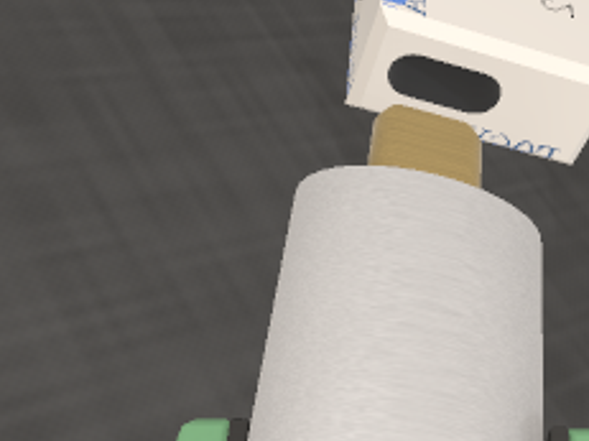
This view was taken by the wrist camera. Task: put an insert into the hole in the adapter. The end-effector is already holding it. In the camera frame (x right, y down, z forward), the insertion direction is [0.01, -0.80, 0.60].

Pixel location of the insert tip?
(428, 126)
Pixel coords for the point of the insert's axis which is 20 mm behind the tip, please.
(419, 235)
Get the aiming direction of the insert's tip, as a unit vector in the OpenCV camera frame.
[0.06, -0.81, 0.58]
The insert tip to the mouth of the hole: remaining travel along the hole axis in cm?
1.06 cm
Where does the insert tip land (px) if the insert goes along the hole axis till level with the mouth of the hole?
(429, 77)
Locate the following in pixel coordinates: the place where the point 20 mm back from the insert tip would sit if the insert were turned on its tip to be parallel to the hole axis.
(427, 233)
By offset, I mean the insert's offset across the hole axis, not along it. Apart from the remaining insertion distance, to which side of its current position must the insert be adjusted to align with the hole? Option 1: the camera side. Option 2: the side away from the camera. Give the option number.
2
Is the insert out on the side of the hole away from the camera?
No
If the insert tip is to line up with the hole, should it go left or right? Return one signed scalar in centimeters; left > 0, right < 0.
-0.22
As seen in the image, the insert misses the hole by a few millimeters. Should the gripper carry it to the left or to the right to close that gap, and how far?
To the right, 2.2 mm
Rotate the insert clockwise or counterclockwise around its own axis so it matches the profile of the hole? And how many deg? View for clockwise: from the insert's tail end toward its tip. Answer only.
clockwise, 2.1 deg
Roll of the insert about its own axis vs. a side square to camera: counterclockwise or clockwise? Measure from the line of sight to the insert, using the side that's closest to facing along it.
clockwise
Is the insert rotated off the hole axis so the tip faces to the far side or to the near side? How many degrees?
near side, 1.0 deg
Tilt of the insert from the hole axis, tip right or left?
right
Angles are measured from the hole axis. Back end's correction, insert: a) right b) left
a
